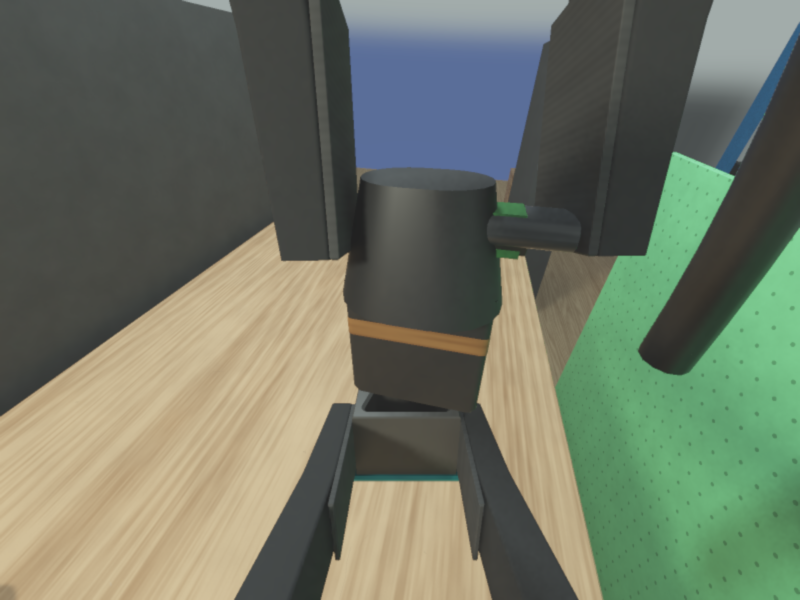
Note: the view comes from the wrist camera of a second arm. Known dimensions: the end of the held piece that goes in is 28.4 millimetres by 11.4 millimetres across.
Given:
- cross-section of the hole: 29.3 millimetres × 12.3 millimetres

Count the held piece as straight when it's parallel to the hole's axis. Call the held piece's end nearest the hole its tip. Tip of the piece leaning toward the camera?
No
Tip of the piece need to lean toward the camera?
Yes
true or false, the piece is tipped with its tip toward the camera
false
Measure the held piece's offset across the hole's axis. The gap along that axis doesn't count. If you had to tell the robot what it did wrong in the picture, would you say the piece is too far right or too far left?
I'd say it's too far right.
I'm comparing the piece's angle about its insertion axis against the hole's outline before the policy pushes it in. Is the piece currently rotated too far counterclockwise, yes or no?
No.
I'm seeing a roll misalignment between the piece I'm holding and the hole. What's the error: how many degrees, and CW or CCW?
14° CW
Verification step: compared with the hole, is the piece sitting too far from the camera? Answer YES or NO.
NO
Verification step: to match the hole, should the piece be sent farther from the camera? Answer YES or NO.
YES
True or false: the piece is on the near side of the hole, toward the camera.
True
